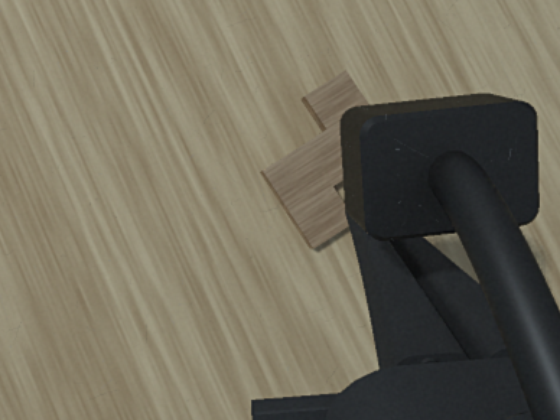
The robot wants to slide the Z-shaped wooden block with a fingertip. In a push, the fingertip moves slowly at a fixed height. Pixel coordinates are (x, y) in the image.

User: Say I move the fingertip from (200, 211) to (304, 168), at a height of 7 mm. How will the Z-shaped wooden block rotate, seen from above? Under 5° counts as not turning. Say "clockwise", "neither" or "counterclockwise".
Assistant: neither
